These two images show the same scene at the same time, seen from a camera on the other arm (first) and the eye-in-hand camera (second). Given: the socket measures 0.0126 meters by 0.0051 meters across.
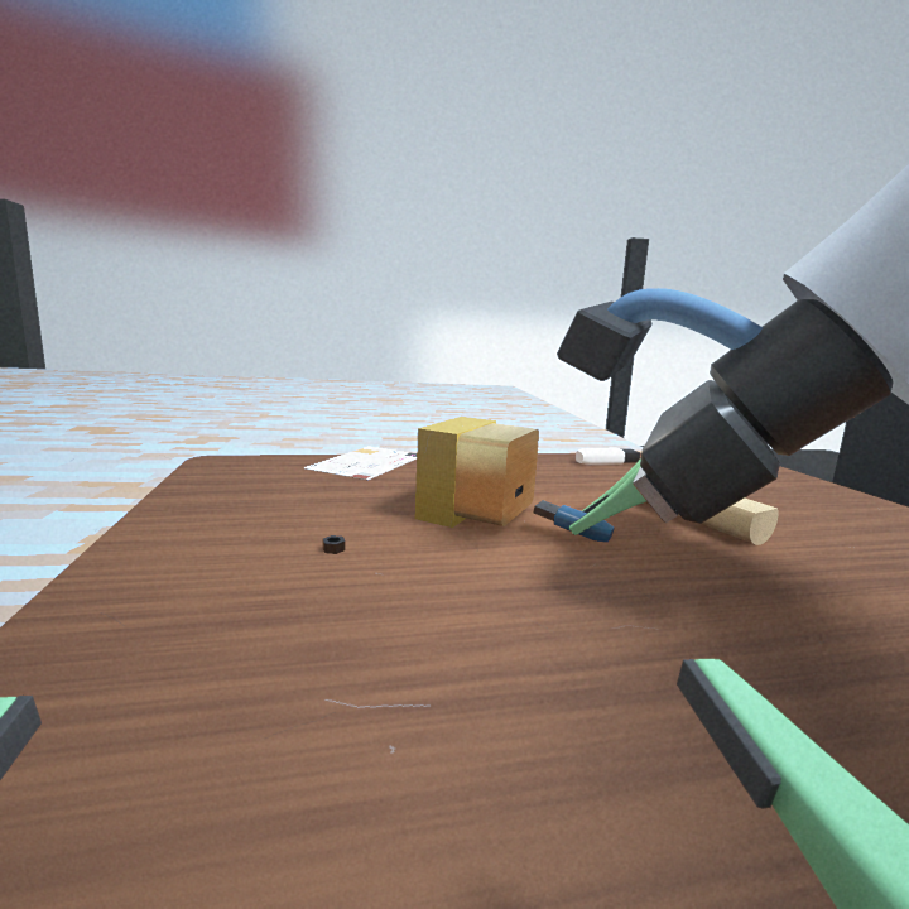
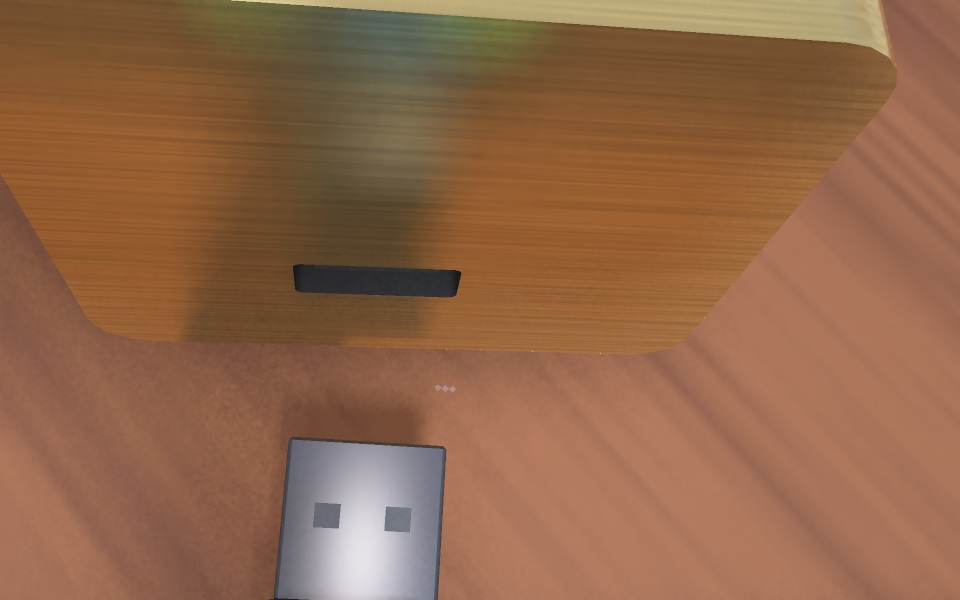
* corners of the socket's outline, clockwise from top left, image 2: (292, 263), (462, 270), (455, 297), (295, 292)
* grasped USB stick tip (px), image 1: (537, 506)
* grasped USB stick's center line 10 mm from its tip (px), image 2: (358, 576)
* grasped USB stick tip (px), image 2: (368, 444)

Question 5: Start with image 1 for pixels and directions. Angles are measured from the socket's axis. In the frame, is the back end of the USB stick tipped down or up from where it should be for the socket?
down

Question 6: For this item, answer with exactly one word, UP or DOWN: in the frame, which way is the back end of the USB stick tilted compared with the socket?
DOWN
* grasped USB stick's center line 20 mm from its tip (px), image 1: (572, 520)
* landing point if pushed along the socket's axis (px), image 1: (518, 502)
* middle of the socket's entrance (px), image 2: (377, 281)
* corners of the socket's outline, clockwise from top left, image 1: (515, 489), (523, 484), (522, 492), (514, 498)
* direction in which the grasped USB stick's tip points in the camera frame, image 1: [-0.85, -0.31, 0.43]

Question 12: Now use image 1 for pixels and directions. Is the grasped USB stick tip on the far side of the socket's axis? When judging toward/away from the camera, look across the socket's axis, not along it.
yes

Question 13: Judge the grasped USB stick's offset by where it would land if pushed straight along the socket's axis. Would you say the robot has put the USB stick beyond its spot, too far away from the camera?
Yes
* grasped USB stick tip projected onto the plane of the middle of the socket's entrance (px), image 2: (372, 313)
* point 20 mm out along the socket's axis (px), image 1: (555, 497)
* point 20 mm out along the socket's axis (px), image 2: (369, 545)

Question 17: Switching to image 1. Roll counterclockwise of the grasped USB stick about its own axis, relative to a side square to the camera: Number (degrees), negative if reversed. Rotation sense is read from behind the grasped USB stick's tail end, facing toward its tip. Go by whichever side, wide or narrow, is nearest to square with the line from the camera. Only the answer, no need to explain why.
22
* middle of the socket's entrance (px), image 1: (519, 491)
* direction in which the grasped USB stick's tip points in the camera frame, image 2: [0.05, -0.97, 0.25]

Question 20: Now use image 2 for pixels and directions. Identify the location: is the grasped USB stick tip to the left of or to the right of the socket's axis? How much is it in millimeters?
0.3 mm left

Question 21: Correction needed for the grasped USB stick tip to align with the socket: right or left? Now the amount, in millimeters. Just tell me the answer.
0.3 mm right
